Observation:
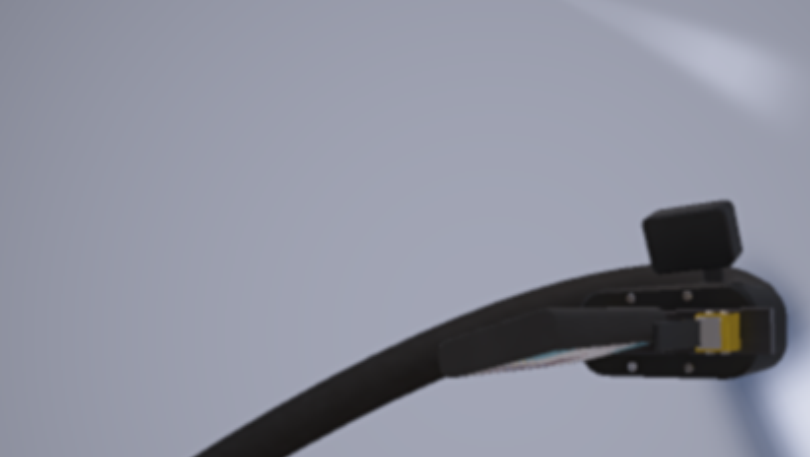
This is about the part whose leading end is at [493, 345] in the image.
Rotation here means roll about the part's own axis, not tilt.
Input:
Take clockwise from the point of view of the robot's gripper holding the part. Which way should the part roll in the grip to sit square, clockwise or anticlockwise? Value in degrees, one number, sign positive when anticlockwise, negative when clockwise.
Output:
13.0
